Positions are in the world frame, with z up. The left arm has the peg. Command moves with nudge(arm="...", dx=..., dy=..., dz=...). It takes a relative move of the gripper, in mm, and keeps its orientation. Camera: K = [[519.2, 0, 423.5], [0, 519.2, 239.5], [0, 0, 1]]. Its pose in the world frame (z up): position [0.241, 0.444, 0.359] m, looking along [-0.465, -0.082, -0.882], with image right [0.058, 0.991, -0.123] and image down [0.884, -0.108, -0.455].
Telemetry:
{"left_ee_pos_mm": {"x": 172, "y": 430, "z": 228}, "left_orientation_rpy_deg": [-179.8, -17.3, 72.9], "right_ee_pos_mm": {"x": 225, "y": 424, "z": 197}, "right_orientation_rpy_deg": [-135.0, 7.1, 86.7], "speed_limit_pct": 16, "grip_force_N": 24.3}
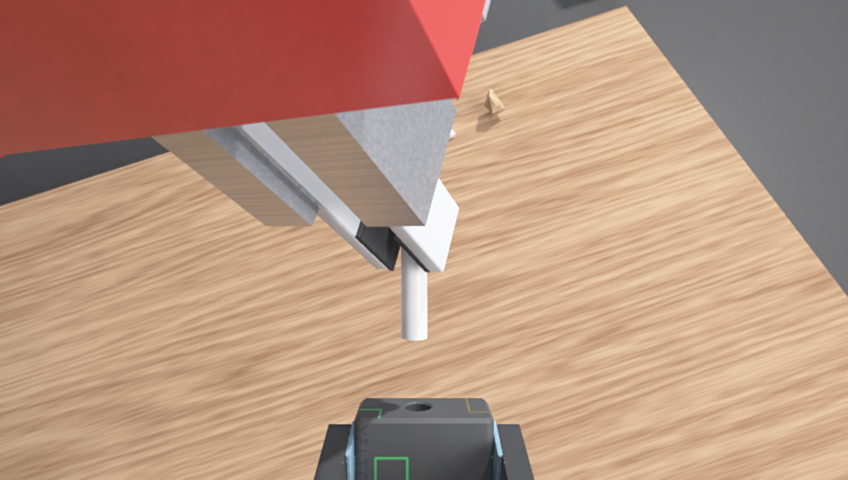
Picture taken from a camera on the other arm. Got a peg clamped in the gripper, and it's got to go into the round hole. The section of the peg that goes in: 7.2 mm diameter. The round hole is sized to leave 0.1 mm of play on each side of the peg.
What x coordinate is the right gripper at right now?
225

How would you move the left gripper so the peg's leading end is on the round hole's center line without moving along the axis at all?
nudge(arm="left", dx=-2, dy=1, dz=-3)
